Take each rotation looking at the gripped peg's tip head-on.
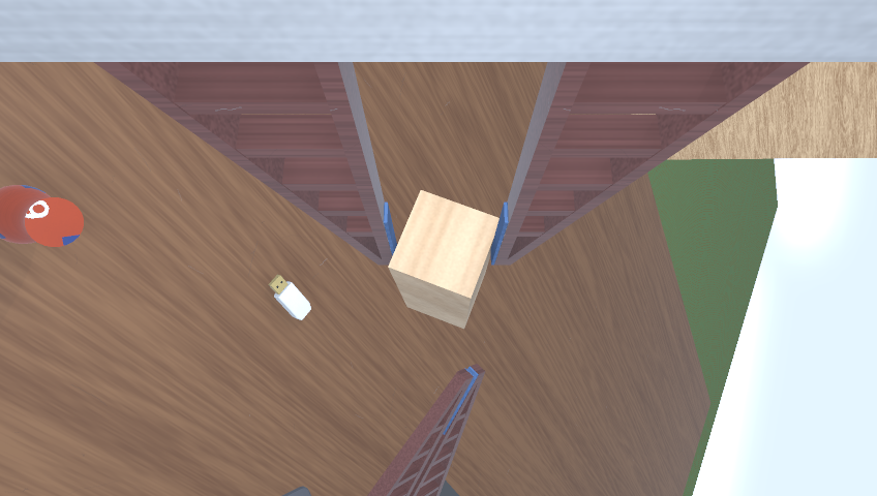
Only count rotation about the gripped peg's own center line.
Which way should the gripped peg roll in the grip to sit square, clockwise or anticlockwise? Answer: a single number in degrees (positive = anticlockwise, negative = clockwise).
-21
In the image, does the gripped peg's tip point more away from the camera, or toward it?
away
